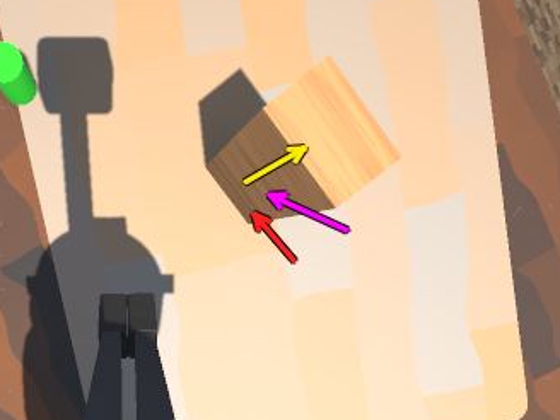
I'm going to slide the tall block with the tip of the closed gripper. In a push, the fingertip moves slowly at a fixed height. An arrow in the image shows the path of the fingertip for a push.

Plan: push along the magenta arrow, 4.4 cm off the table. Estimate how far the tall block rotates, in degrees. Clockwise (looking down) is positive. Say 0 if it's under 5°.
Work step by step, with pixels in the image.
The push goes from (346, 230) to (270, 195).
In the image, it goes mostly left.
The center of mass is at (277, 163). Projected to the push's height, it's at (271, 166).
The push's line passes below the center of mass.
Pushing left, below the center of mass, turns it clockwise.
Answer: 30
